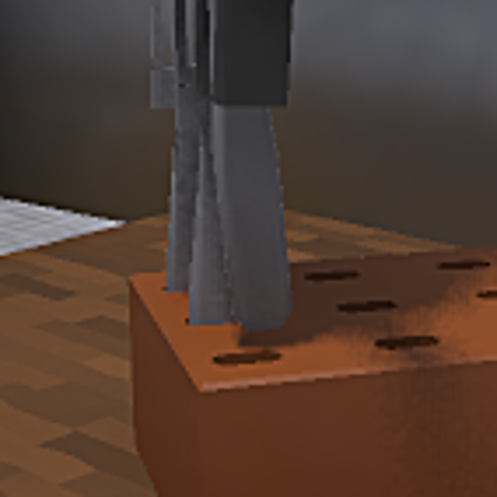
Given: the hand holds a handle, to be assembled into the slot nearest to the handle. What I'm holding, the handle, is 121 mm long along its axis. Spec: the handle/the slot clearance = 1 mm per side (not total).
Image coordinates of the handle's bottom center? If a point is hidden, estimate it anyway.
(264, 327)
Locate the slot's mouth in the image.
(247, 358)
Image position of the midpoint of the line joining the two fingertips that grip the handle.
(240, 99)
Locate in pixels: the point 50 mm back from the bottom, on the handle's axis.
(241, 118)
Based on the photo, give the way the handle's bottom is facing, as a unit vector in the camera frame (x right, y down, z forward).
[0.08, 0.90, 0.43]
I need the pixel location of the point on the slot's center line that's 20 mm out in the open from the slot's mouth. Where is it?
(246, 274)
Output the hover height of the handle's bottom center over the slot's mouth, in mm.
5.0 mm
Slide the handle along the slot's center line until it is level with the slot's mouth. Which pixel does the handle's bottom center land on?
(264, 347)
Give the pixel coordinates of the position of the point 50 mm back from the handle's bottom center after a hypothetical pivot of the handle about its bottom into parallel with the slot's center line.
(264, 112)
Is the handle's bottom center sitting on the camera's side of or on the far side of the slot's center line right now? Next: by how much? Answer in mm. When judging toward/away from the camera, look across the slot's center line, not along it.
Unclear from this view: probably between 5.0 mm to the far side and 15.0 mm to the far side. A closer look or another angle would help.
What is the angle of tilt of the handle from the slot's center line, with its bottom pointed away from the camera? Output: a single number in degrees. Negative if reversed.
6
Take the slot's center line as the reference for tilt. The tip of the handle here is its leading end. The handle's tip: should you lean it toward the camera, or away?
toward
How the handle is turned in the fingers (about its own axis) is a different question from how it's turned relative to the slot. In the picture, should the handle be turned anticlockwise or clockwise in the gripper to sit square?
anticlockwise
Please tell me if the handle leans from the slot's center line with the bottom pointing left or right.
Right
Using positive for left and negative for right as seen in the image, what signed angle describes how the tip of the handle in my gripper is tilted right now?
-6°
